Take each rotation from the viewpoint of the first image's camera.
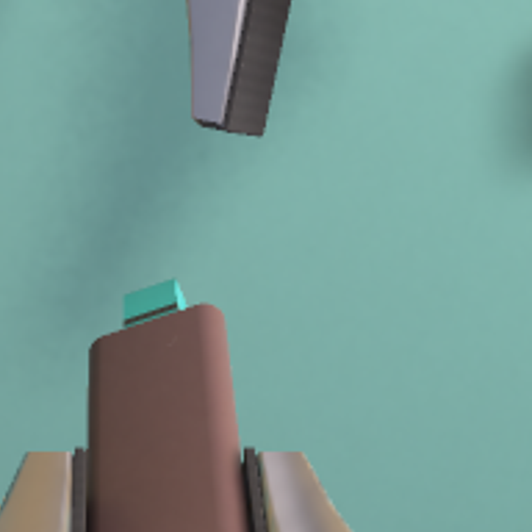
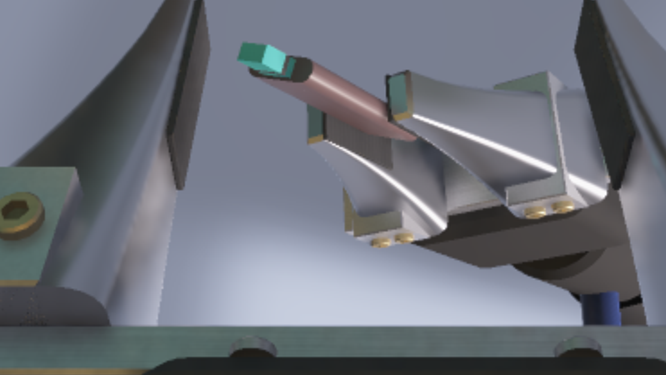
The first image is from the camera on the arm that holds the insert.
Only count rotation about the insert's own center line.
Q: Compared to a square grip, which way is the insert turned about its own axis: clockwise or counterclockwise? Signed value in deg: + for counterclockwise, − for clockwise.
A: 22
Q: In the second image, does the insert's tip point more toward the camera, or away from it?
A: toward
